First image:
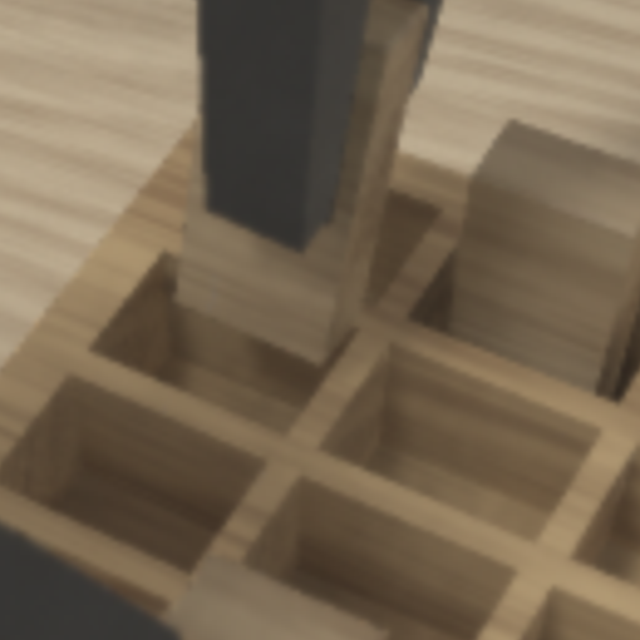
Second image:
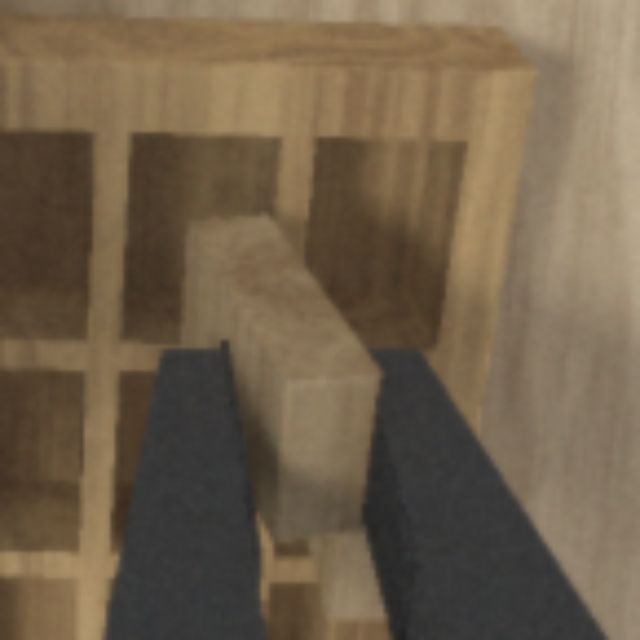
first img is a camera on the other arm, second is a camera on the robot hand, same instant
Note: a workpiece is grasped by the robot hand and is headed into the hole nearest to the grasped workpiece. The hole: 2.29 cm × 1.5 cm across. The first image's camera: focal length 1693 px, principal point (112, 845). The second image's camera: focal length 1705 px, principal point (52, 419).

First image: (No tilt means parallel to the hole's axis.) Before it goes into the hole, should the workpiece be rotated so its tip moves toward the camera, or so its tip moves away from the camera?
It should be rotated so its tip moves away from the camera.

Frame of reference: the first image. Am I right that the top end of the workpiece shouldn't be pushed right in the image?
Yes

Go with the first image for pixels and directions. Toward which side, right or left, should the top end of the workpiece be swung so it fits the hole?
left

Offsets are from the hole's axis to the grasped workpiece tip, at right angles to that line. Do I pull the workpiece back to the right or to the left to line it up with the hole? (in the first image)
left

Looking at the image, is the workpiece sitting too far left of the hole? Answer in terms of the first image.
No

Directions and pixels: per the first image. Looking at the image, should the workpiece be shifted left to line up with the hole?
Yes
